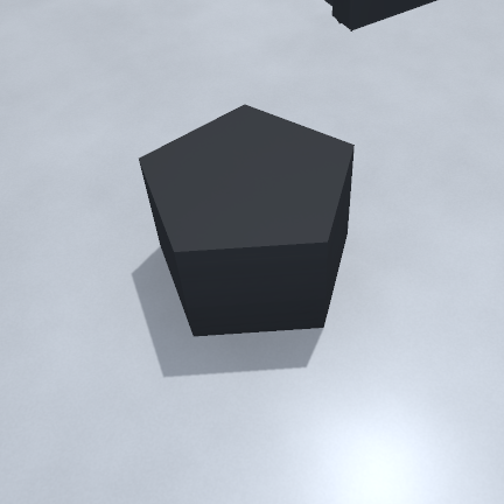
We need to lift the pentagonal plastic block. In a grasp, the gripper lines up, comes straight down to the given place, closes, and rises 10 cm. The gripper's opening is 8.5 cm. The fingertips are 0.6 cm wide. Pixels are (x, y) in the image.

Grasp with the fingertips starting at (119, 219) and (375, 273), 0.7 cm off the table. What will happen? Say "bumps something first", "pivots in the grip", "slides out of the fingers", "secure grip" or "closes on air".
secure grip
